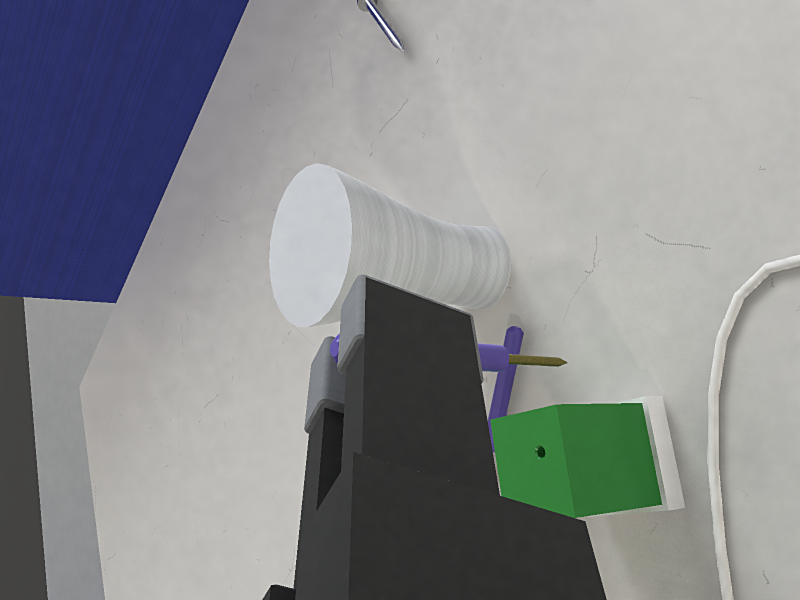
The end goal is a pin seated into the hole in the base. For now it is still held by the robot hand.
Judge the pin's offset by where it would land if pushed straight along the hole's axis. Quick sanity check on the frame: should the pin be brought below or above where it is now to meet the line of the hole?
Below

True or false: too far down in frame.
False

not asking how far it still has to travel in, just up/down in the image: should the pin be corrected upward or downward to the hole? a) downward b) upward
a

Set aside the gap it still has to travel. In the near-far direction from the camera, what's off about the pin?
It's too near the camera.

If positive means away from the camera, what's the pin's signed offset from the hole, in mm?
-16.0 mm
